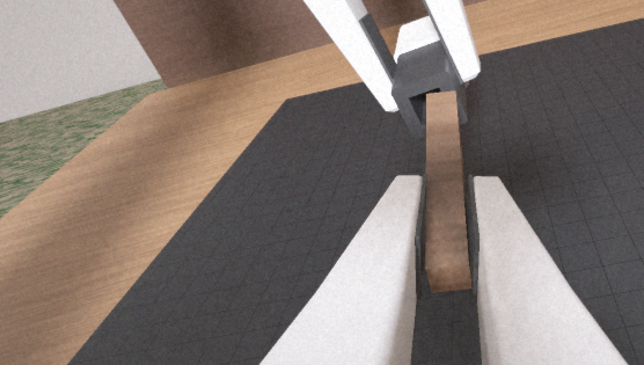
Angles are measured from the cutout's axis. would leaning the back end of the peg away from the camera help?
no
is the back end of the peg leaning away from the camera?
yes
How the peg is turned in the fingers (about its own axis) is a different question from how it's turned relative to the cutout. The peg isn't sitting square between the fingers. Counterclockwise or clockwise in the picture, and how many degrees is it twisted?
Counterclockwise, 7.5°
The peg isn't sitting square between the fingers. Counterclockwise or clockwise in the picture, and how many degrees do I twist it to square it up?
Clockwise, 7.5°
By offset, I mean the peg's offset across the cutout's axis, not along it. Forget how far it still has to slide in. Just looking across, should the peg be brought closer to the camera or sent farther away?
farther away
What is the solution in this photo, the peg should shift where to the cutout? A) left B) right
A
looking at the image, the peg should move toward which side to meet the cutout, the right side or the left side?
the left side
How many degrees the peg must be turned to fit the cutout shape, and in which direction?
14.3° counterclockwise
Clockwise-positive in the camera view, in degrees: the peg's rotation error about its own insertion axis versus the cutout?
14.3°
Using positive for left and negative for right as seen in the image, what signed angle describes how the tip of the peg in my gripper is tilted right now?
1.8°
